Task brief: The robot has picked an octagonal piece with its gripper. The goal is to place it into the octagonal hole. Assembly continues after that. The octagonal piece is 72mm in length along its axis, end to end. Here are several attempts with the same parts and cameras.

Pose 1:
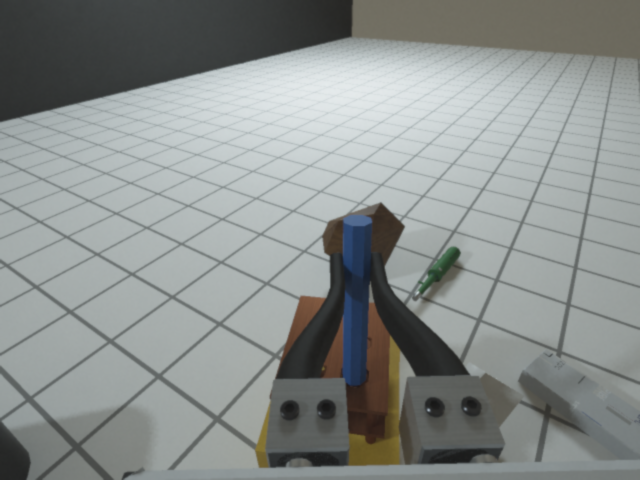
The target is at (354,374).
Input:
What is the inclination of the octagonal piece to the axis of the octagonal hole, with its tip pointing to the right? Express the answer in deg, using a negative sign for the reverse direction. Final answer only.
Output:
1

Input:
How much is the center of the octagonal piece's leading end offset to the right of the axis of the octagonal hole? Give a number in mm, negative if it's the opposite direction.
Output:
-0.2
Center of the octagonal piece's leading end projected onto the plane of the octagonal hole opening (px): (354,377)

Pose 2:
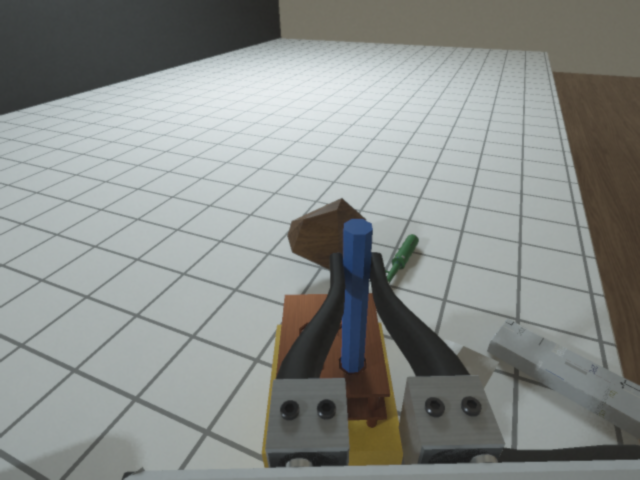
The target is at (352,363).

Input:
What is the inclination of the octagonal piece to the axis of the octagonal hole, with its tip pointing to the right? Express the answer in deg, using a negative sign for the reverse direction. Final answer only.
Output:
0

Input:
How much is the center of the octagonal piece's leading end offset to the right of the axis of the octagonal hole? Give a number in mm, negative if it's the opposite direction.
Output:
0.0
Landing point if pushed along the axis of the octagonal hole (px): (352,363)

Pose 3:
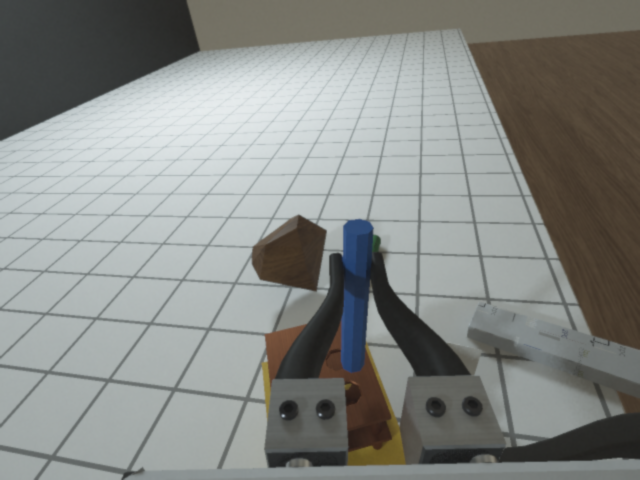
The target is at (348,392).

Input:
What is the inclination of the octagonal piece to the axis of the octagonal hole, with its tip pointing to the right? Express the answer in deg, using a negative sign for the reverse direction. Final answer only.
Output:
-6

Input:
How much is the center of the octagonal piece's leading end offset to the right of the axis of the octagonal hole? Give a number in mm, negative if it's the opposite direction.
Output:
3.7
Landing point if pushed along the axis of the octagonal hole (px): (354,375)

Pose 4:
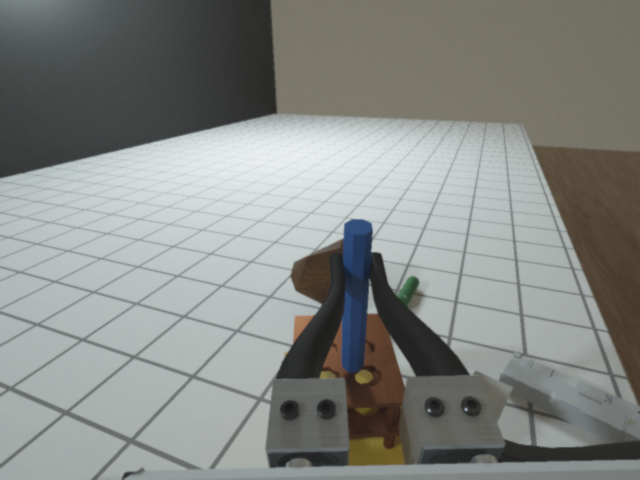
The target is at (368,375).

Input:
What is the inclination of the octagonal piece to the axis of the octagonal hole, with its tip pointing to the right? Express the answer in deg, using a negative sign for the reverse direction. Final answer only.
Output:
-1

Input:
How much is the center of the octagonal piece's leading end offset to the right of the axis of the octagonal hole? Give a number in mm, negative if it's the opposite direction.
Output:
-6.9
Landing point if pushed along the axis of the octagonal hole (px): (352,367)

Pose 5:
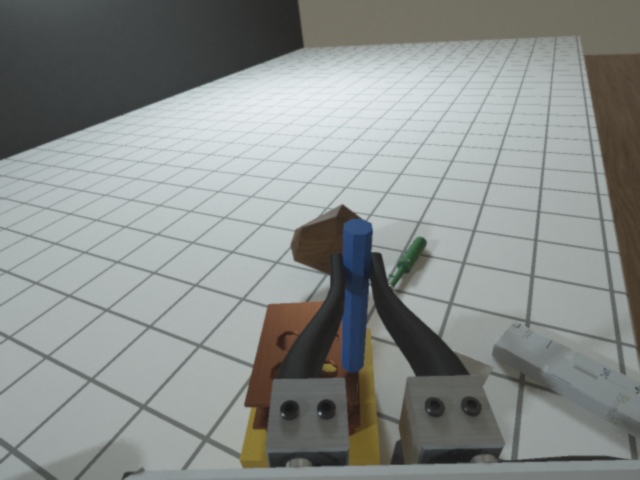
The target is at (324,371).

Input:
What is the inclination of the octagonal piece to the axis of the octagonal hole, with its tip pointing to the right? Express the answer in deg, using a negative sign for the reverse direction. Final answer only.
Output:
-5

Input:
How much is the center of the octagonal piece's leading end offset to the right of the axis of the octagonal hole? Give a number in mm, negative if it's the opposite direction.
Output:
12.8
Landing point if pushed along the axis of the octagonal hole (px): (352,366)

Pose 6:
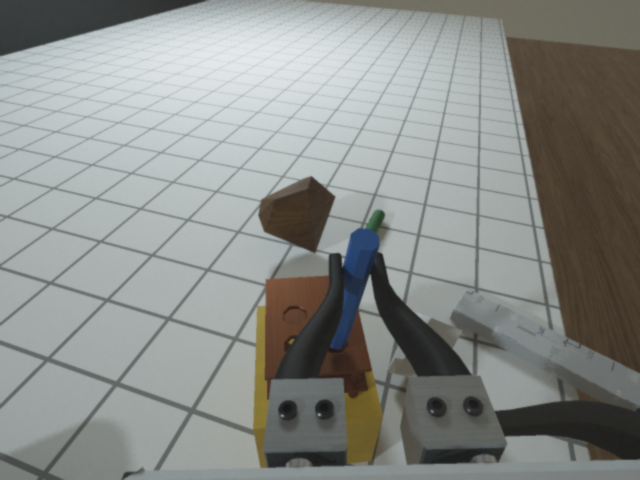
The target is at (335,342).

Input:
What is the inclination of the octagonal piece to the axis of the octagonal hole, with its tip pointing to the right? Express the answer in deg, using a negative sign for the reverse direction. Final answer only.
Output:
-5

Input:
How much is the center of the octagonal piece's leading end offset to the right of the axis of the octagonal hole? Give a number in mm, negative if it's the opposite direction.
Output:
0.3
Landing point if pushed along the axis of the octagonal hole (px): (336,343)

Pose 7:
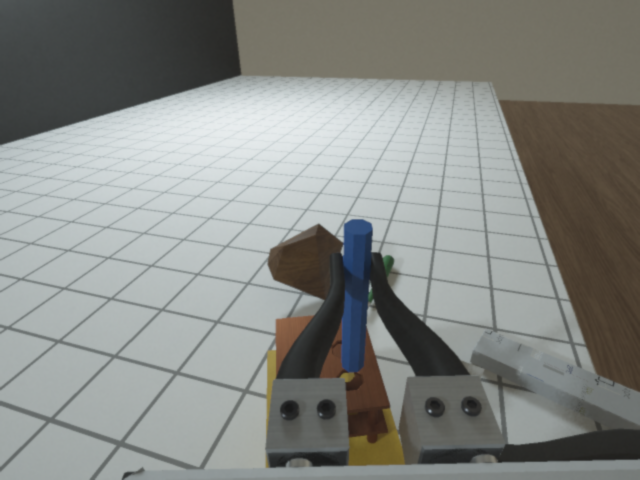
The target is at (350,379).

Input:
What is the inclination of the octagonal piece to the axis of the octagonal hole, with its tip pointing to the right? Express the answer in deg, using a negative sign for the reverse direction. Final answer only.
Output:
-1

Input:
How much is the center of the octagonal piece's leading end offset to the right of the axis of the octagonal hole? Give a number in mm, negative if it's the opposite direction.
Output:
0.9
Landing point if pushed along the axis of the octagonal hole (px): (352,377)

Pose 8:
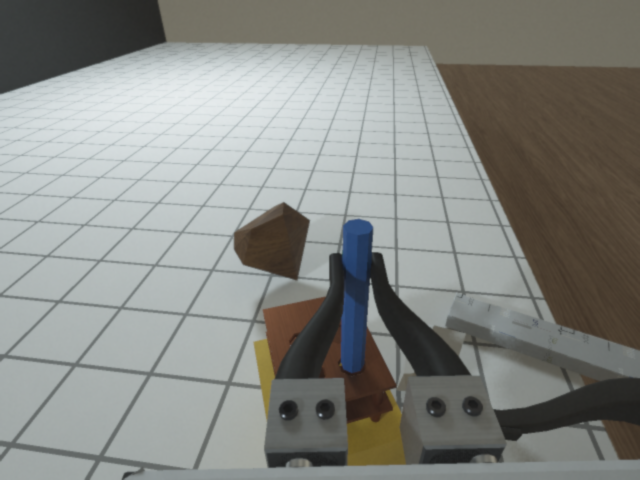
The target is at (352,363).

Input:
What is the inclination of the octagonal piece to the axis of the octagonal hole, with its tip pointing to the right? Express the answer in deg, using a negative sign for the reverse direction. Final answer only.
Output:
0

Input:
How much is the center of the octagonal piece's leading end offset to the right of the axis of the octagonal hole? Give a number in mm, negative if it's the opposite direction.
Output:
0.1
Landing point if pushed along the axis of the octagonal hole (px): (352,364)
